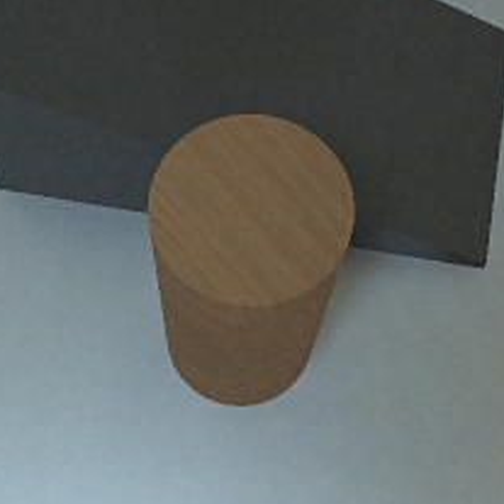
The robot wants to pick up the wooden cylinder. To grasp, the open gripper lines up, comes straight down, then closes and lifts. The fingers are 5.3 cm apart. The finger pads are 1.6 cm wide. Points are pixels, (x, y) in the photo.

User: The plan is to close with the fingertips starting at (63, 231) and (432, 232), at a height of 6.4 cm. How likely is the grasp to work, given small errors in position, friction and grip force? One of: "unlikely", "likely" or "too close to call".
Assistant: too close to call
